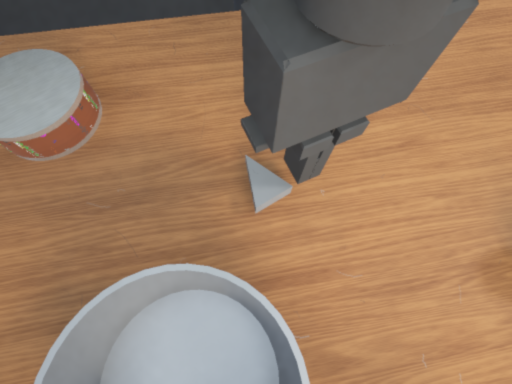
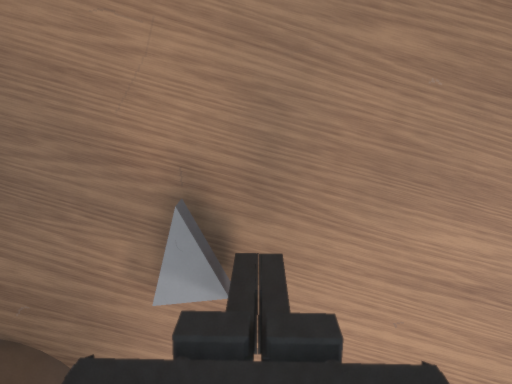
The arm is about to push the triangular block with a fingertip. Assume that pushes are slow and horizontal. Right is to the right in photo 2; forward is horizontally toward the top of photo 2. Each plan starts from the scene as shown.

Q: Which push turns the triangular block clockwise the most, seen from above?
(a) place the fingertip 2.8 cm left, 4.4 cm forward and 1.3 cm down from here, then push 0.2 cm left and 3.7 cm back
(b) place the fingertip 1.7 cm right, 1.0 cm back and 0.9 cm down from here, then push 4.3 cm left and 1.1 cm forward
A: (b)

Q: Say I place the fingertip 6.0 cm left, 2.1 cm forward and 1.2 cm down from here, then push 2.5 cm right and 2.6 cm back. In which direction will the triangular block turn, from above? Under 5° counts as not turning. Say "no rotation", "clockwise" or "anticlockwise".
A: anticlockwise

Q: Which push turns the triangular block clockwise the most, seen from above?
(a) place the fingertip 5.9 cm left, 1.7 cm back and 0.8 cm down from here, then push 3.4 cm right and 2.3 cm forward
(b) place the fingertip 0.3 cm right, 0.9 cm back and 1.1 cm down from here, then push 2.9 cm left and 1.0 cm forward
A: (b)

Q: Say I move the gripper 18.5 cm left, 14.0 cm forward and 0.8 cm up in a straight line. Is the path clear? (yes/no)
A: no

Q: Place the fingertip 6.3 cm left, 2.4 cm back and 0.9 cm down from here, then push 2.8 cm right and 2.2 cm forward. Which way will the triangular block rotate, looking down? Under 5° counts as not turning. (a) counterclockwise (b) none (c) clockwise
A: a
